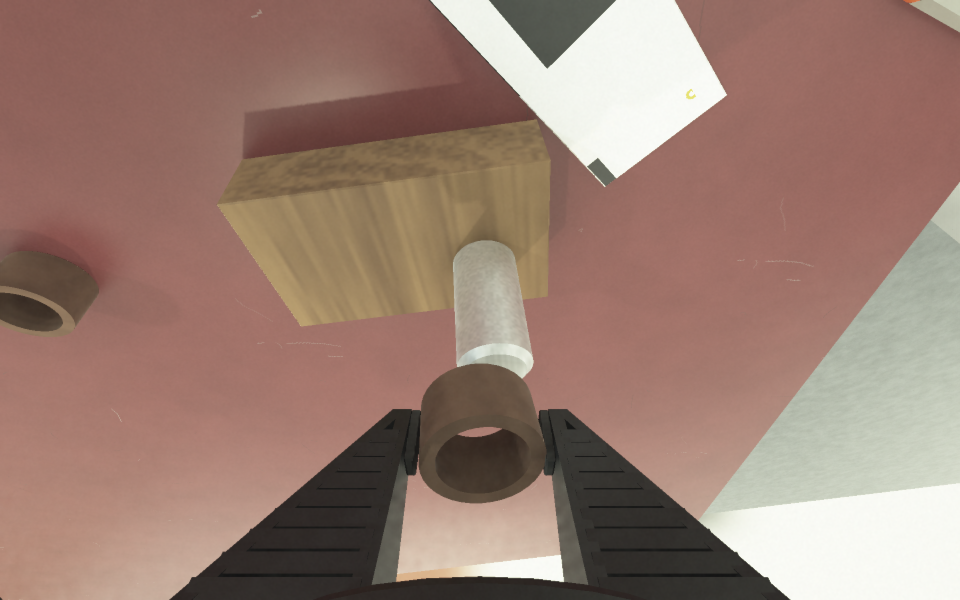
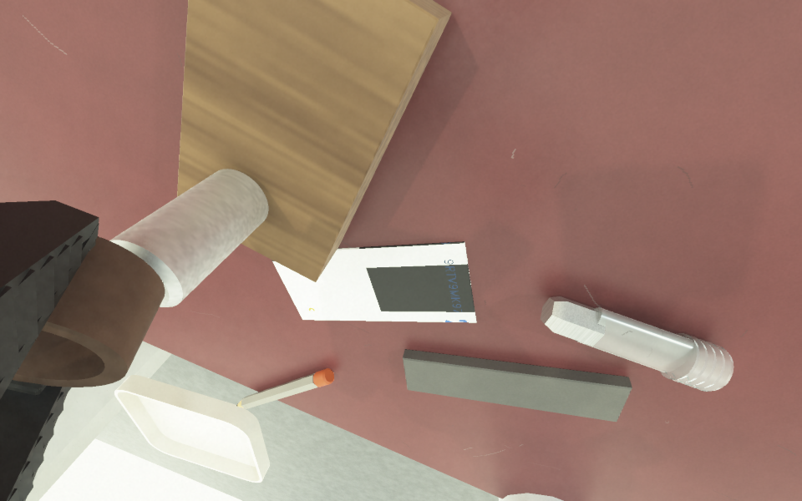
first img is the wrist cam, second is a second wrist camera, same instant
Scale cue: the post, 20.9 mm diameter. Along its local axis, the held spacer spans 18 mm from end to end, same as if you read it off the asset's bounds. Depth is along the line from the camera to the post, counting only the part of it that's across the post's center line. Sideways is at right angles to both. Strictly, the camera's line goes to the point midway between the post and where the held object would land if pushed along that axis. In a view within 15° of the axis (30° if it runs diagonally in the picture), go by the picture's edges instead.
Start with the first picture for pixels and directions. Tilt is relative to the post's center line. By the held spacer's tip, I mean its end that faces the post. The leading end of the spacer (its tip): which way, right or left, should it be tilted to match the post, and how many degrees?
Right, 2°

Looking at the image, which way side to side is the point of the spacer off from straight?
Left

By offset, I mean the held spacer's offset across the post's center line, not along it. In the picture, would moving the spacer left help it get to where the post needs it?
No

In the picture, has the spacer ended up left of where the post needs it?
Yes

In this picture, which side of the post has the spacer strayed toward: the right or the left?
It has strayed toward the left.

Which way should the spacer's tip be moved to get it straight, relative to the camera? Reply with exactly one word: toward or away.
toward

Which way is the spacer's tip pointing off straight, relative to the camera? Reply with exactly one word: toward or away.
away

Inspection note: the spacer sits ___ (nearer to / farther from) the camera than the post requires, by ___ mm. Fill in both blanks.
Farther from, 5 mm
